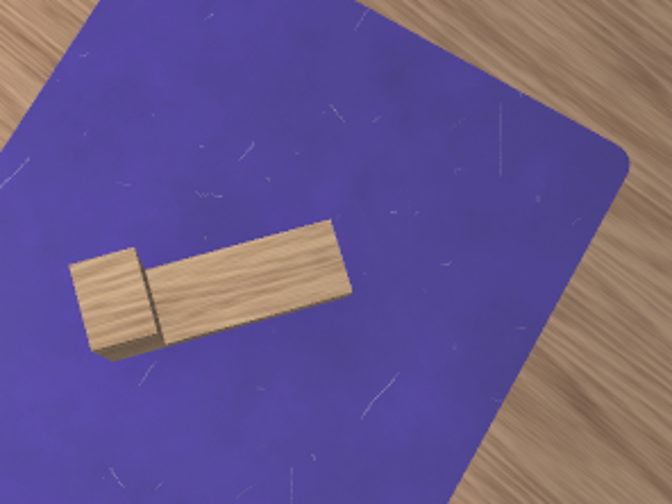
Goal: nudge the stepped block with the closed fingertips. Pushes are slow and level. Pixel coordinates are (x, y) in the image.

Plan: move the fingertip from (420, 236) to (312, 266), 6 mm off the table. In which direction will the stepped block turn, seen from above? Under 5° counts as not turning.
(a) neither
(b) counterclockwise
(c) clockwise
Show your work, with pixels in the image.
In the image, it goes mostly left.
The center of mass is at (180, 297). Projected to the push's height, it's at (181, 302).
The push's line passes through the center of mass.
Pushing left, through the center of mass, slides it with almost no turn.
Answer: a
